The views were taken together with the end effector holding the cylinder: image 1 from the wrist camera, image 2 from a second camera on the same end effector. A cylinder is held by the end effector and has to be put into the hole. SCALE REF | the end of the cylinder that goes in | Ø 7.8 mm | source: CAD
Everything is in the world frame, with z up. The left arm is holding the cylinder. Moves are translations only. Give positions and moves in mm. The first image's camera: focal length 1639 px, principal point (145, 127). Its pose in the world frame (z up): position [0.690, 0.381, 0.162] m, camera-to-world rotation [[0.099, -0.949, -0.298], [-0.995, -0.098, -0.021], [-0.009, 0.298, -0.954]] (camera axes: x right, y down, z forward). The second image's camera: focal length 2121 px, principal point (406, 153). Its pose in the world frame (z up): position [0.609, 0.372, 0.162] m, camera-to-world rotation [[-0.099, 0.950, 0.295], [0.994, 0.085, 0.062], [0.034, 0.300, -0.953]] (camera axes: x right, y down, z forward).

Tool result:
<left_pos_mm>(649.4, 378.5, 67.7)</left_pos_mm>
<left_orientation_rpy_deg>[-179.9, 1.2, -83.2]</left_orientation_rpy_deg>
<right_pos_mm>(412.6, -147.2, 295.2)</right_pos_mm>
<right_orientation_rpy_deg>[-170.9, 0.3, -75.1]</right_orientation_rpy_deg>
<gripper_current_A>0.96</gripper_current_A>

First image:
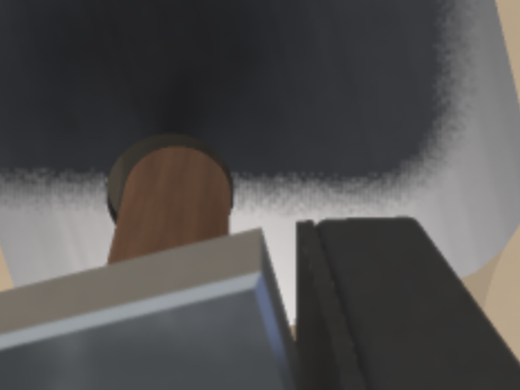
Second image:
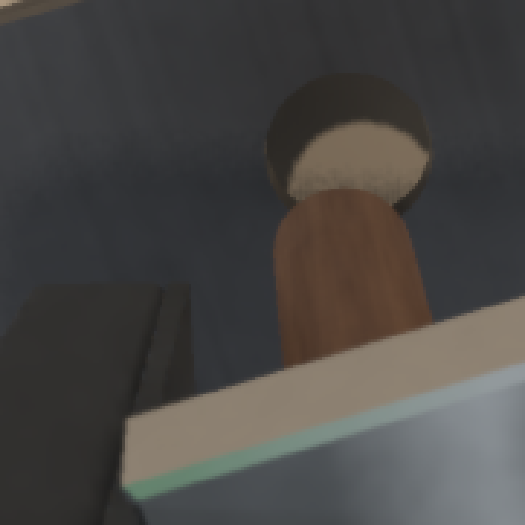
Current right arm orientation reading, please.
[-170.9, 0.3, -75.1]
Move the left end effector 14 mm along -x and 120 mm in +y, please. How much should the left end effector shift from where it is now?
(-14.0, 120.0, 0.0)
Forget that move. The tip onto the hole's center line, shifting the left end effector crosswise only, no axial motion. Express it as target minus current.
(-3.1, 0.2, 0.0)
